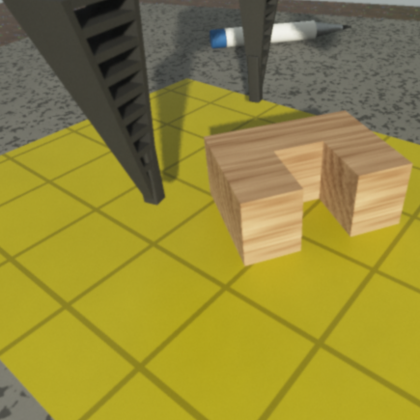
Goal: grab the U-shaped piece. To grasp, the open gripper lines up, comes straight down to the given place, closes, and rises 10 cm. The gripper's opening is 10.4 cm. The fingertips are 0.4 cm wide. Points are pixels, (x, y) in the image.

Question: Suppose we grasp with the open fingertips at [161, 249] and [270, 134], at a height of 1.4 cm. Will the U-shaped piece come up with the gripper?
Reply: No.
